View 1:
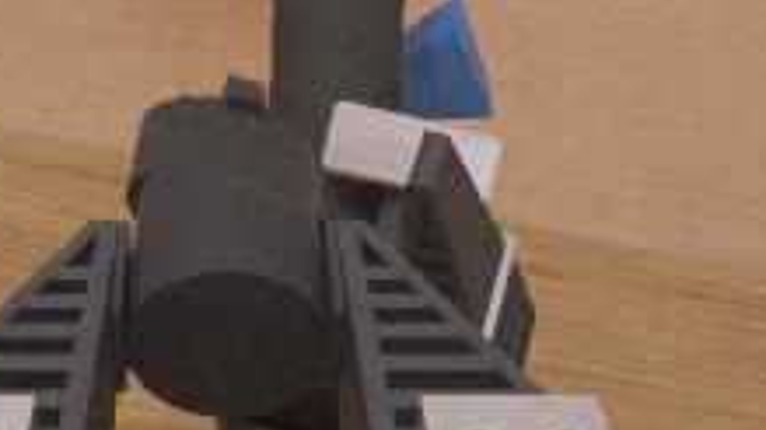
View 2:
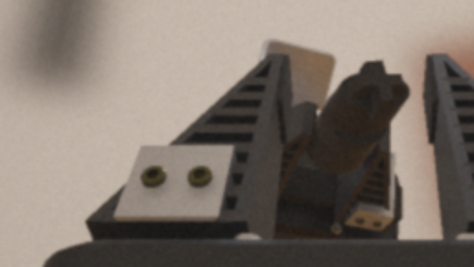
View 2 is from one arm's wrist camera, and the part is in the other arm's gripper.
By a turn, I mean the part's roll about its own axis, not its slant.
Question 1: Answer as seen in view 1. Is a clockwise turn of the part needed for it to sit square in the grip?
No
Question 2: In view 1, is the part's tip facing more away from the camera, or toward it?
Away
